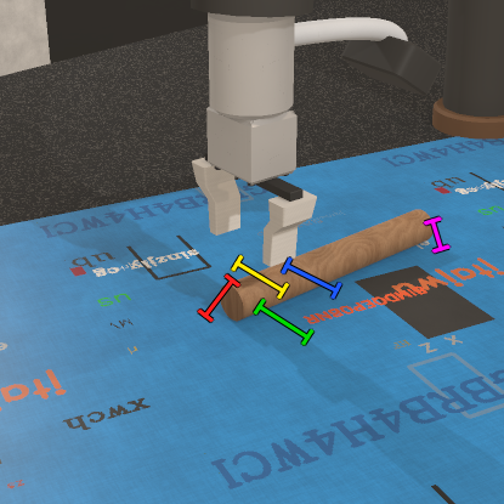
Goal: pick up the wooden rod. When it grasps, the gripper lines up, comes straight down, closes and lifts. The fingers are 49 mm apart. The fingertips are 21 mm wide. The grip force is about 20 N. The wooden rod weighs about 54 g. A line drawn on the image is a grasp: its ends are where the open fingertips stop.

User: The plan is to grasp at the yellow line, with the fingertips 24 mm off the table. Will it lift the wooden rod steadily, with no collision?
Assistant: No
